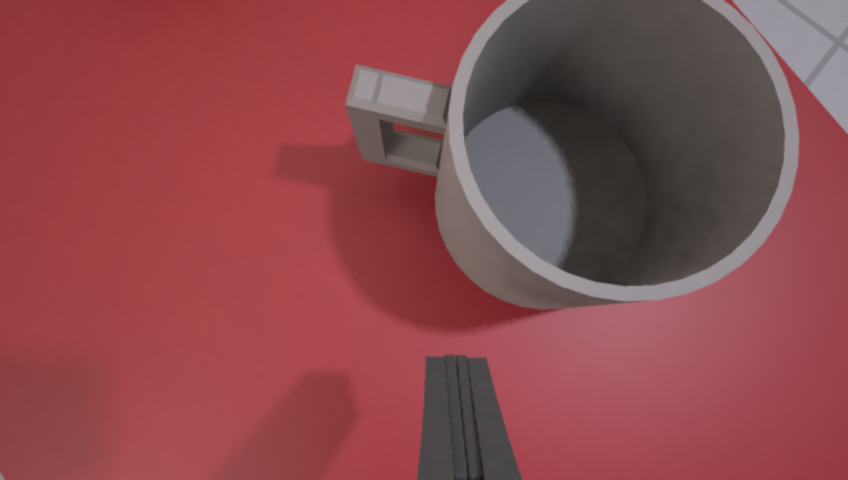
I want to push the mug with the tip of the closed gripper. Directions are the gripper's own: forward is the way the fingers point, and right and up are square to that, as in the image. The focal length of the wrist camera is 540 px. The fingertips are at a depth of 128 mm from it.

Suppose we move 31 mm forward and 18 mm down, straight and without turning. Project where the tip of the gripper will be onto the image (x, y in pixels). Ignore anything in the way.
(445, 371)

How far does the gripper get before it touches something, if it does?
All the way

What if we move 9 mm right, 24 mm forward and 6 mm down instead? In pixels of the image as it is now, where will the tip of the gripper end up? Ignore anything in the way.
(479, 351)

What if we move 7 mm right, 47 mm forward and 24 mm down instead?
(462, 357)

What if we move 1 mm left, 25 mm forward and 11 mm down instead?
(445, 365)

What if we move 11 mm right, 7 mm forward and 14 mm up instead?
(500, 320)
